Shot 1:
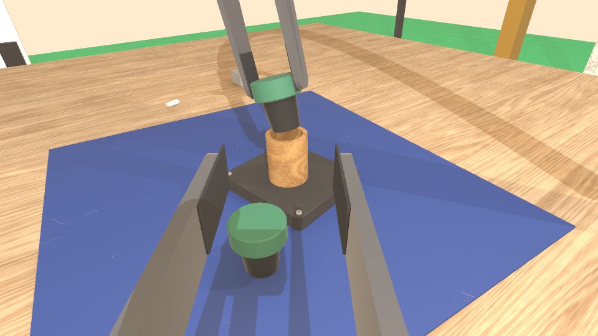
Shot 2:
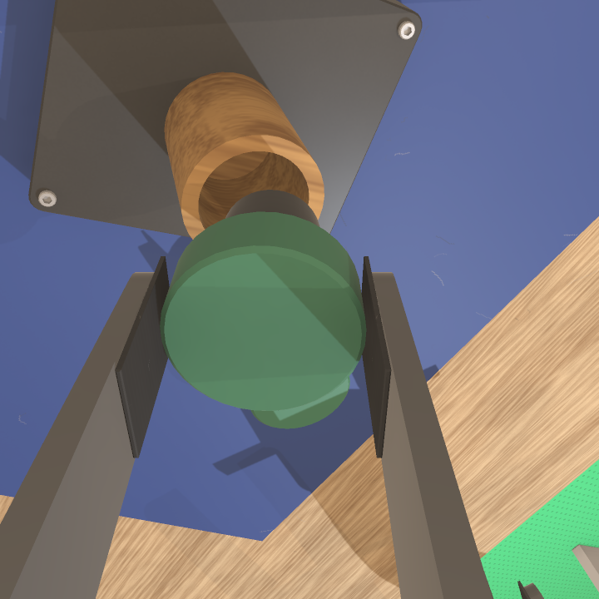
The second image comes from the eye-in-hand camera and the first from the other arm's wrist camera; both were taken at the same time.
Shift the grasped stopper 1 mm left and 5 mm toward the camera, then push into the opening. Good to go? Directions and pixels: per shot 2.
Not yet. Tilt the grasped stopper's back end 13 degrees right and 10 degrees away from the camera, pivoting on its tip. Then make that move, and guide it straight in.

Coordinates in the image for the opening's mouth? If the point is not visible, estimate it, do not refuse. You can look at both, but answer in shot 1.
(286,133)

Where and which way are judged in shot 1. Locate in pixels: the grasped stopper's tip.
(286,127)

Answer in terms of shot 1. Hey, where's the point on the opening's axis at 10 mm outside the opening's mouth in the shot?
(285,123)

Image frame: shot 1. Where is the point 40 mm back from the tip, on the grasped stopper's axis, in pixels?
(274,81)

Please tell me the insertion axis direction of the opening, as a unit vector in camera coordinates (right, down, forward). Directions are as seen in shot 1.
[0.02, 0.85, 0.53]

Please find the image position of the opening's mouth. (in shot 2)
(254,204)

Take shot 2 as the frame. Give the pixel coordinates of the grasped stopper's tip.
(271,235)

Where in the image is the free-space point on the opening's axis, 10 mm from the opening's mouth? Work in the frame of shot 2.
(263,224)

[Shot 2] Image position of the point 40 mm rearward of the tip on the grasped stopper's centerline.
(264,328)

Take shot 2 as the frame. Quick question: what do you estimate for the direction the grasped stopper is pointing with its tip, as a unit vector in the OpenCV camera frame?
[0.00, -0.56, 0.83]

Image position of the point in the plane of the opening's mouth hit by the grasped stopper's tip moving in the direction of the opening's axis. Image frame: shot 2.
(264,219)

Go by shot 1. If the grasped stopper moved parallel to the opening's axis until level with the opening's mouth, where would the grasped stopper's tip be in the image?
(286,136)
